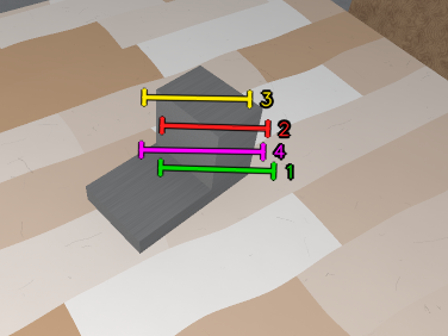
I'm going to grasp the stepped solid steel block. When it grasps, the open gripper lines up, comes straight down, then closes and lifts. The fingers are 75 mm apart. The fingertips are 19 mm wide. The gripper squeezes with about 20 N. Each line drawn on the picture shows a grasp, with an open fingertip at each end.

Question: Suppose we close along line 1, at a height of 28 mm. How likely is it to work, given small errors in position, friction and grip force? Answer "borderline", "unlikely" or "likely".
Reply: unlikely
